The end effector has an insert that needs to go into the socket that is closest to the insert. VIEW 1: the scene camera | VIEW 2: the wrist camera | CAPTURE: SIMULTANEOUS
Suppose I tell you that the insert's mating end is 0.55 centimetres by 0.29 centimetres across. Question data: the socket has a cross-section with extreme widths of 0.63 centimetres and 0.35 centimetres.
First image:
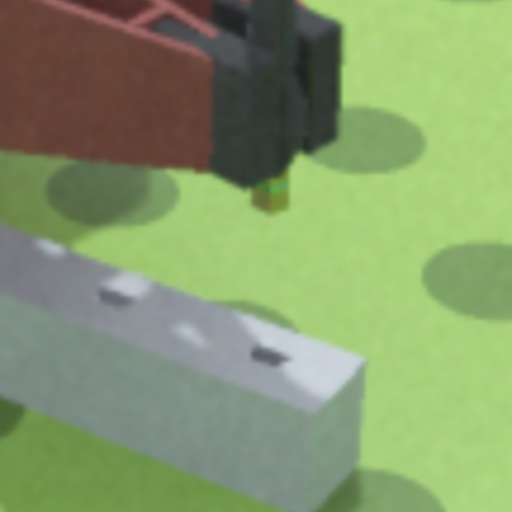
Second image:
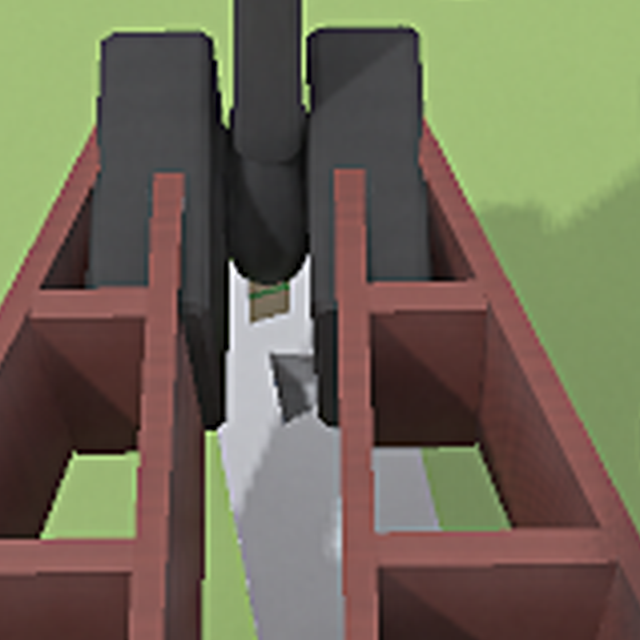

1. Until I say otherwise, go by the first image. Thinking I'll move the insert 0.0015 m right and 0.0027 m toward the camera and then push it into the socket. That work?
Not yet. Tilt the insert's upper end 2 degrees away from the camera, pivoting on its tip. Turn it 12 degrees counterclockwise, as seen from its upper end. Then make that move, and push it straight in.
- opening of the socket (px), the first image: [269, 356]
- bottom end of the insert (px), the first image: [266, 206]
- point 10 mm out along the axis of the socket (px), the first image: [272, 299]
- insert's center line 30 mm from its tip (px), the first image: [271, 27]
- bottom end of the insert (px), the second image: [269, 290]
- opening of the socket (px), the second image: [297, 383]
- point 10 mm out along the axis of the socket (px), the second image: [292, 332]
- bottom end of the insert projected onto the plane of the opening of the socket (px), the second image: [283, 417]
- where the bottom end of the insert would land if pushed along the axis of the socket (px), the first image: [258, 344]
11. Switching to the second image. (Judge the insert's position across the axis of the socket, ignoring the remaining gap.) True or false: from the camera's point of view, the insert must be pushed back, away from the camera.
True
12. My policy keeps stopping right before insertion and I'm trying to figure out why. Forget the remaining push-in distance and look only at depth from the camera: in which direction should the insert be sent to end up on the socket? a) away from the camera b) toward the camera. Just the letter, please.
a
